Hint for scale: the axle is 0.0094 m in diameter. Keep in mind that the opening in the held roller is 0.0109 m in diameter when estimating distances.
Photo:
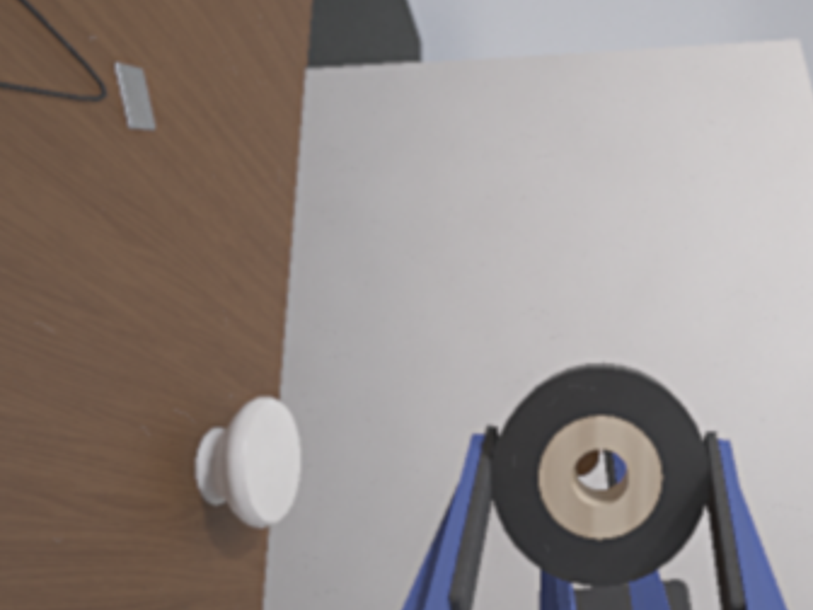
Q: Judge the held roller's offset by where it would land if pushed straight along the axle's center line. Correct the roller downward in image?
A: No

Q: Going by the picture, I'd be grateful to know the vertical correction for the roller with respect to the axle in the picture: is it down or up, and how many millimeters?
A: Up, 1.5 mm

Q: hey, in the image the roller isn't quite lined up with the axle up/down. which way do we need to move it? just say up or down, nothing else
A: up

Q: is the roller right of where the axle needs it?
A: yes
